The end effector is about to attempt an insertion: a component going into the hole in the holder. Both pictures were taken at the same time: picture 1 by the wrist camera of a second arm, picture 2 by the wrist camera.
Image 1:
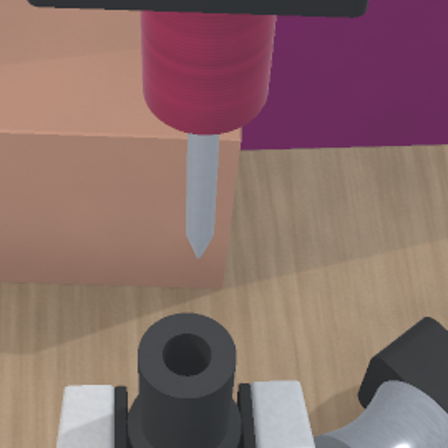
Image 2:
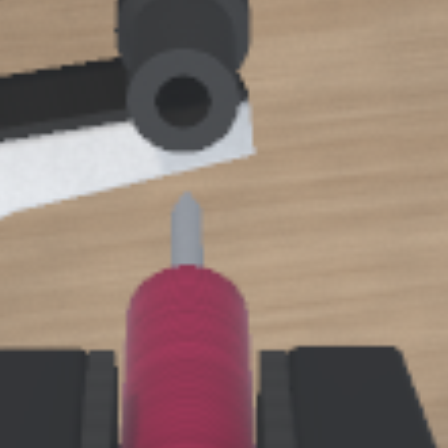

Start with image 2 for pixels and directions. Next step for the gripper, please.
It's lined up and straight, so slide it straight in.
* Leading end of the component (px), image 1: (198, 256)
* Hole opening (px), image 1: (187, 354)
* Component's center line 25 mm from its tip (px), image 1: (207, 43)
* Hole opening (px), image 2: (183, 102)
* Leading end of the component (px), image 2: (186, 193)
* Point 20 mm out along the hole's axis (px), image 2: (183, 203)
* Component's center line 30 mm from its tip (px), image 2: (187, 384)
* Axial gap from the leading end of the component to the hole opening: 16.7 mm
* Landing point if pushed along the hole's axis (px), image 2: (186, 109)
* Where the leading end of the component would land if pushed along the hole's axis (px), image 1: (194, 352)
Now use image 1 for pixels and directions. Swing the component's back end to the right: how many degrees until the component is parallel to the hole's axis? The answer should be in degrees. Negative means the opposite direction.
0.4
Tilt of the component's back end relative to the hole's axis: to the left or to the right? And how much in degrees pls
Left, 0.4°
